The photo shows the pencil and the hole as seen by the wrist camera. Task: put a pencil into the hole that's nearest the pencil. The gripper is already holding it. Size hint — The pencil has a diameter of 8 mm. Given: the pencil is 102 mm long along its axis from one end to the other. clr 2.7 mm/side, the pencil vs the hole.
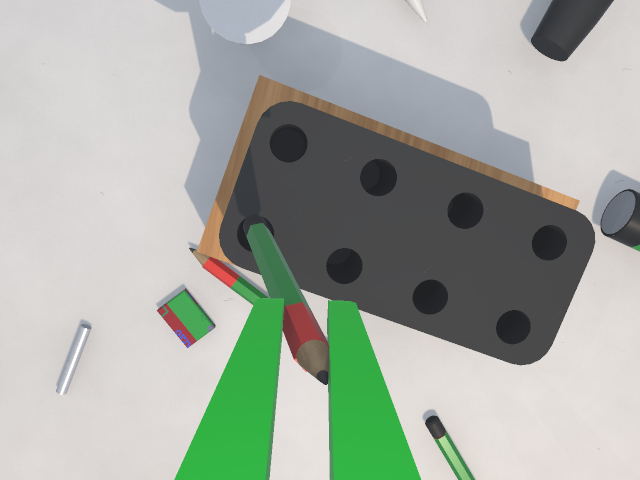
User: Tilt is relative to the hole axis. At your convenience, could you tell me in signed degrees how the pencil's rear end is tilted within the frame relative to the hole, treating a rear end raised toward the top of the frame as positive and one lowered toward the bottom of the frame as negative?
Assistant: -10°

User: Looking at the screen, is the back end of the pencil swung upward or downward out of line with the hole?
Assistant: downward

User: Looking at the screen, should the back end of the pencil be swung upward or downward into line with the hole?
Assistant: upward

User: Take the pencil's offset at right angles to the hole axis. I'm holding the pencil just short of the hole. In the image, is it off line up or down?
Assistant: up

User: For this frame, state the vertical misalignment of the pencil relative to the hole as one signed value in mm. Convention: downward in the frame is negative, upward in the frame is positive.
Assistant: +4.3 mm

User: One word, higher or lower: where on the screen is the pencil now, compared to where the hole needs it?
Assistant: higher

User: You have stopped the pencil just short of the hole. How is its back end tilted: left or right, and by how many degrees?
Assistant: Right, 10°

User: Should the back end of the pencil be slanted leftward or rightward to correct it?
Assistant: It should be slanted leftward.
